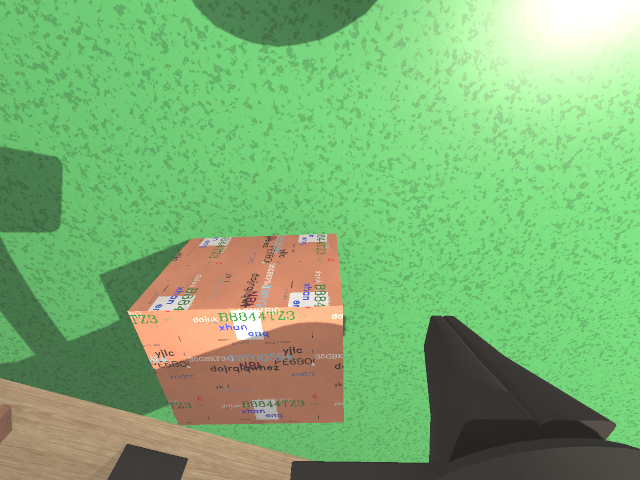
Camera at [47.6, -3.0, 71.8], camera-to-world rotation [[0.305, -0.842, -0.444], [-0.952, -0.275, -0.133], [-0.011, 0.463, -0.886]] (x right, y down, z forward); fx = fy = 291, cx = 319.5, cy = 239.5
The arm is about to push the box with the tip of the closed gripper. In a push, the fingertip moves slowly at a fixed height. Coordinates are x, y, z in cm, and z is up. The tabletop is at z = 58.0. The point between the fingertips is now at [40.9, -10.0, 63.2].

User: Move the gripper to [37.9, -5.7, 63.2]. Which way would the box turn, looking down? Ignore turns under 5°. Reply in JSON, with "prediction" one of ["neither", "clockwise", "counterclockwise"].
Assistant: {"prediction": "neither"}
